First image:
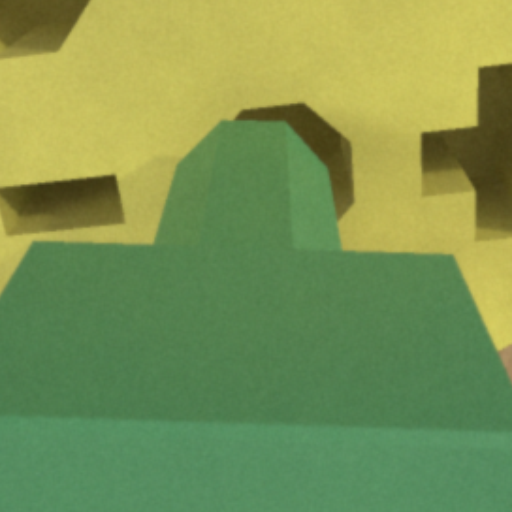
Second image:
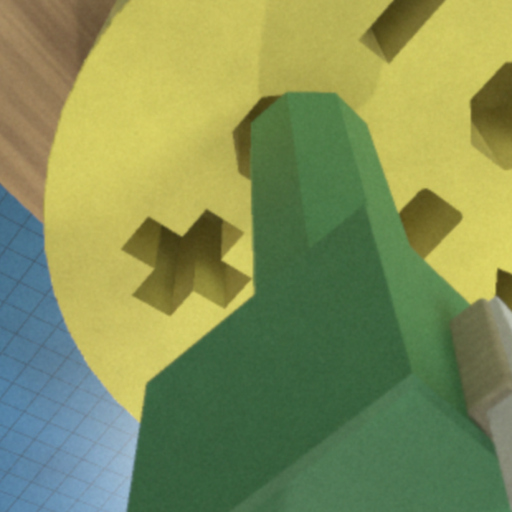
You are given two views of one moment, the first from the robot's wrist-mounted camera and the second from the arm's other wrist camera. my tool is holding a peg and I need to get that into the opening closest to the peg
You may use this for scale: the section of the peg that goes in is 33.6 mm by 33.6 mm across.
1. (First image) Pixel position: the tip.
(251, 197)

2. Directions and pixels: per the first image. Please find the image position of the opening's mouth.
(280, 181)

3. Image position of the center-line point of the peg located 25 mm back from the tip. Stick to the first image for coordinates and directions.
(249, 236)

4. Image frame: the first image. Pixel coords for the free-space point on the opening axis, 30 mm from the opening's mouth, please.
(281, 225)

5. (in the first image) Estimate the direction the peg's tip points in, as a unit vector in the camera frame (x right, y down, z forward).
[0.02, -0.55, 0.84]

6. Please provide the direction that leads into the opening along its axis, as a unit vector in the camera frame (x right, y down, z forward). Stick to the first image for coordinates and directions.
[0.02, -0.55, 0.84]

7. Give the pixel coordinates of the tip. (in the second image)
(308, 145)

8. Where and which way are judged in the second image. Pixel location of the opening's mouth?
(291, 145)

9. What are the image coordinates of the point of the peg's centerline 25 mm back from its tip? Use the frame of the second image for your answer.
(316, 186)

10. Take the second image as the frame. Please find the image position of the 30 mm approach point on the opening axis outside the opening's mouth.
(298, 193)

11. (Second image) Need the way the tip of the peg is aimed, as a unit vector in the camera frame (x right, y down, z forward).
[-0.14, -0.42, 0.90]

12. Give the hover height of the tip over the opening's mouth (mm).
10 mm

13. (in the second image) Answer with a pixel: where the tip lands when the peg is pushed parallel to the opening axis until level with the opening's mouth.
(306, 130)

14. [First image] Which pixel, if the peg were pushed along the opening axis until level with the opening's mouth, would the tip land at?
(252, 183)

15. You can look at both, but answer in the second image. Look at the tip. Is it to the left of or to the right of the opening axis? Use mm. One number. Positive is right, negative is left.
5

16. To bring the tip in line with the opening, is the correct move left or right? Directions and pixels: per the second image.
Left

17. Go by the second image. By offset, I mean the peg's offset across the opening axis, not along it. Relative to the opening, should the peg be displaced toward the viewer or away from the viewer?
Away from the viewer

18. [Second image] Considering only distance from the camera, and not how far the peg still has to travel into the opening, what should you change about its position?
Move it farther from the camera
